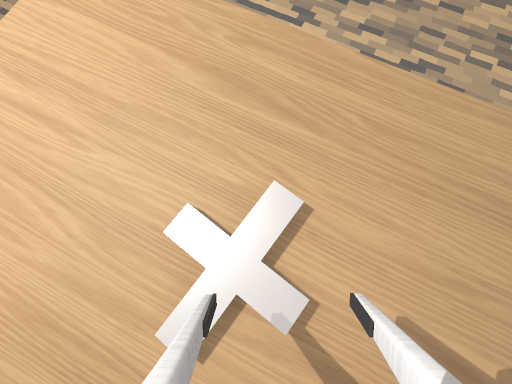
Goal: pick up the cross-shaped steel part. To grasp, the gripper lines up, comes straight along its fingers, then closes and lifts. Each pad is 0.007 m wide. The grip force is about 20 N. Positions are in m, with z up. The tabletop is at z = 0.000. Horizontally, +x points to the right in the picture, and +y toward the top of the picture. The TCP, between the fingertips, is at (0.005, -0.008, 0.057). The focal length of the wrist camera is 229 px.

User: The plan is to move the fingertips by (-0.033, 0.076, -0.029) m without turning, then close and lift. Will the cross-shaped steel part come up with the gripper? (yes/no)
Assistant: no
